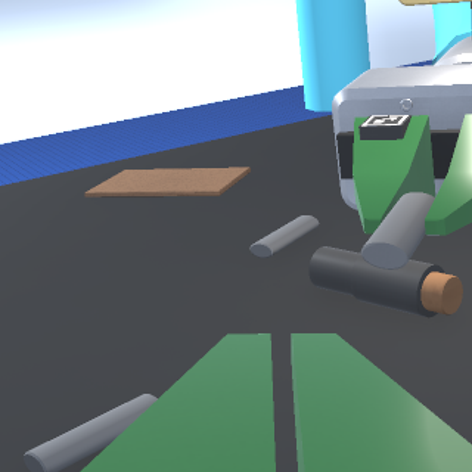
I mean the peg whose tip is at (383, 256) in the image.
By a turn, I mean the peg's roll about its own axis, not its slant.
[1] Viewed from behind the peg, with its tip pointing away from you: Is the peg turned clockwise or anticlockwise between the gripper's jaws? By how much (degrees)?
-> 9 deg anticlockwise
